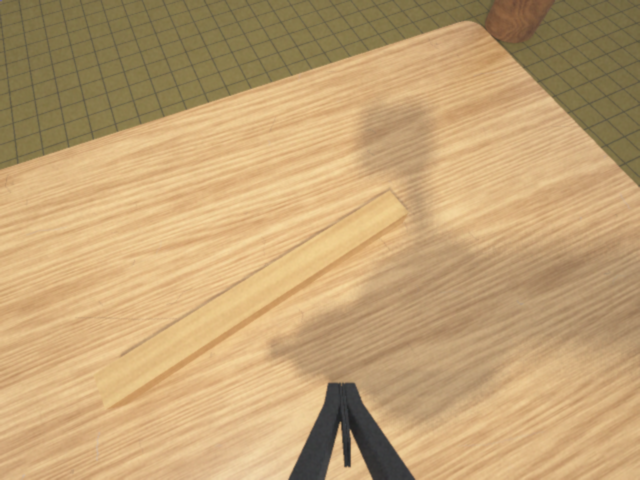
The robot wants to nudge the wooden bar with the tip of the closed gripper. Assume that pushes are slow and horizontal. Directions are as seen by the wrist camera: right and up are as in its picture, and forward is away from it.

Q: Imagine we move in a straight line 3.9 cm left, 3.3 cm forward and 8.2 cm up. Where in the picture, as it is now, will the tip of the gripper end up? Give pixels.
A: [276, 239]

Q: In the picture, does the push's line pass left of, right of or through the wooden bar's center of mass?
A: Right of it

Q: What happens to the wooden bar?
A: It slides, and turns counterclockwise by about 20° (seen from above).

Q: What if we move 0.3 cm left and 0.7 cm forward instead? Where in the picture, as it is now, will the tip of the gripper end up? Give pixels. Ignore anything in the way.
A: [334, 386]
